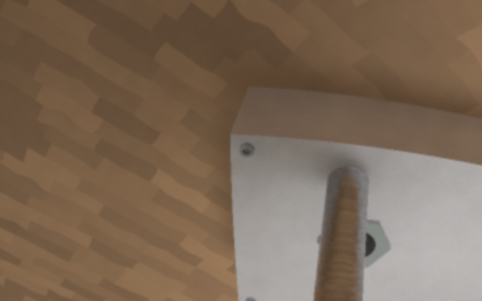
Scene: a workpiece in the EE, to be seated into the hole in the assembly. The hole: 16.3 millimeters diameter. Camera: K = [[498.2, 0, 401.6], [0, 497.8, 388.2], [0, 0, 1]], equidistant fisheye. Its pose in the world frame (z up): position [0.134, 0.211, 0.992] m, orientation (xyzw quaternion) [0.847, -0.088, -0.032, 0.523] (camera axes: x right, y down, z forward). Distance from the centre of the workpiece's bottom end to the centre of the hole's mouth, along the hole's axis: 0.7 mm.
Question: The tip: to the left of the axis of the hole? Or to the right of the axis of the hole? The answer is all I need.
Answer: Left
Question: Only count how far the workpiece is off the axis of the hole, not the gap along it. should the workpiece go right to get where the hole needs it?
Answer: yes
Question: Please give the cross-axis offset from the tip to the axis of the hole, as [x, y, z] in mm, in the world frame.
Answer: [-6.2, -31.3, 0.0]
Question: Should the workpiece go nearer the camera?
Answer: No
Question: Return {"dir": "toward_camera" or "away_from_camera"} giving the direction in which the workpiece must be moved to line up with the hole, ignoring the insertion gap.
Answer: {"dir": "away_from_camera"}
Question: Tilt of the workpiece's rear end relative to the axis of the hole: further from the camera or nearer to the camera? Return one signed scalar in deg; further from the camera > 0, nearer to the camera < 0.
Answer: 4
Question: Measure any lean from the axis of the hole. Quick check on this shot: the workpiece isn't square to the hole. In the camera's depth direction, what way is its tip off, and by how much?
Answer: Toward the camera, 4°
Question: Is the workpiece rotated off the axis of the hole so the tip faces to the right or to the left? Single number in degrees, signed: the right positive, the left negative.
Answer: 2
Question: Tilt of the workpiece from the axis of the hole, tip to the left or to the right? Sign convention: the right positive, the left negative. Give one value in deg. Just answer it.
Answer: 2
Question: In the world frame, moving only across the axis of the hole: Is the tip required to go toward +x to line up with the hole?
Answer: No
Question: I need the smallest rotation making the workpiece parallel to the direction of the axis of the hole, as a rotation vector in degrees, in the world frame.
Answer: [-4, 3, 0]
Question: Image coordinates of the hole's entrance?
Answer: [354, 245]
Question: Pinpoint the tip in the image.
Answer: [348, 181]
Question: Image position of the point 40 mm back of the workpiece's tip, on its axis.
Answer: [339, 279]
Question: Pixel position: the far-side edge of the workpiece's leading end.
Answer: [347, 195]
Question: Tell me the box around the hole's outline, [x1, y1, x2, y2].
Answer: [332, 230, 375, 259]
